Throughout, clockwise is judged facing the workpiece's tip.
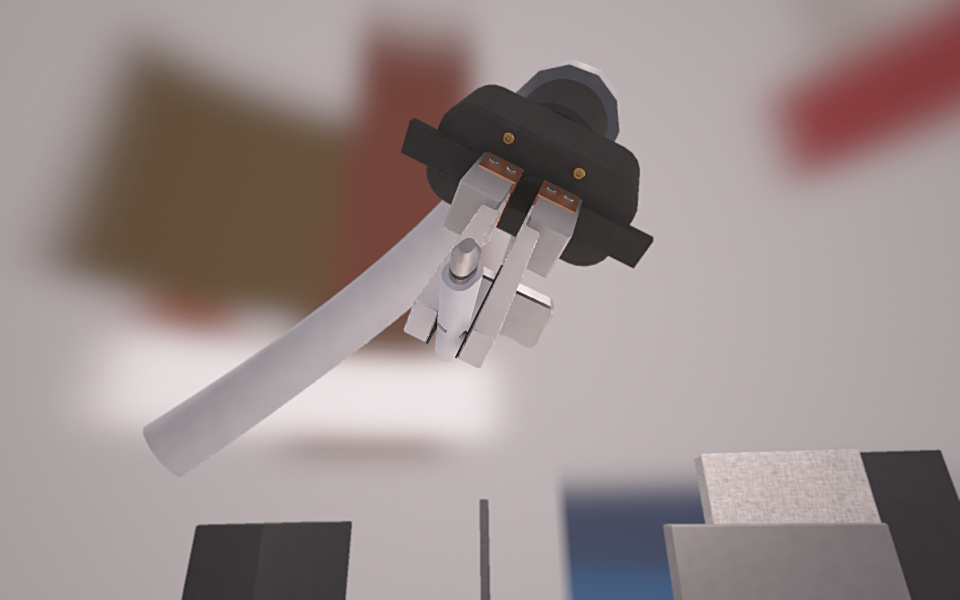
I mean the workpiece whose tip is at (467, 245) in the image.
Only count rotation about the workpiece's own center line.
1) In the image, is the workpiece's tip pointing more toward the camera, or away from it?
toward
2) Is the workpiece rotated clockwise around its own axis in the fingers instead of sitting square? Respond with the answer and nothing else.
yes
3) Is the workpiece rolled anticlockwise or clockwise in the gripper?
clockwise
